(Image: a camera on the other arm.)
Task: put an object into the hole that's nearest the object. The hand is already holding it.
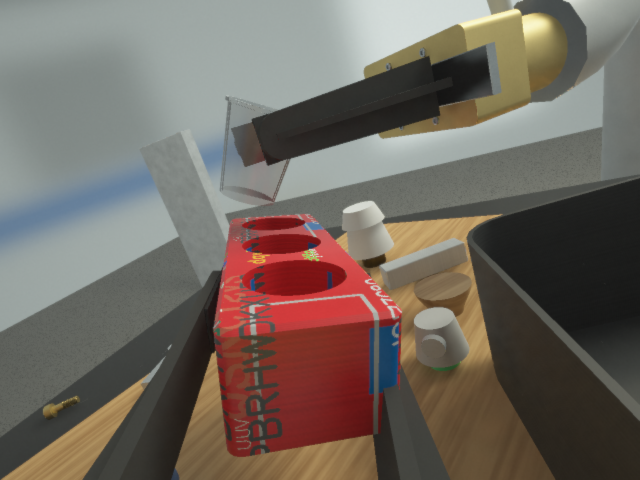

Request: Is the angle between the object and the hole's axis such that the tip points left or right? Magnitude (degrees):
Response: 17 deg left
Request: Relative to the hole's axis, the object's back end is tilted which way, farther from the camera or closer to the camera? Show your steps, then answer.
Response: If it were straight, the object would be seen about 83° from end-on
It's seen about 75° from end-on
Its back end leans 83 - 75 = 8° closer to the camera, so its tip points farther from the camera
=> Closer
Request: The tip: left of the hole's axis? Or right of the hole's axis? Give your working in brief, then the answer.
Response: Tip at [247, 196], hole at [274, 223]
Gap along the axis ≈ 17.6 mm
Pushed straight in, it lands at [249, 226]
Its miss has a component of 24.5 px left
Scale that way ≈ 1.7 px/mm
Offset = 24.5 / 1.7 = 14.4 mm
=> Left
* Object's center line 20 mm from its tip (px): [255, 162]
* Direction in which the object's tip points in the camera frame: [-0.28, 0.90, 0.32]
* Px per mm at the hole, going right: 1.7
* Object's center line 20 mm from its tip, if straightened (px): [244, 160]
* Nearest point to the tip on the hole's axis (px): [272, 194]
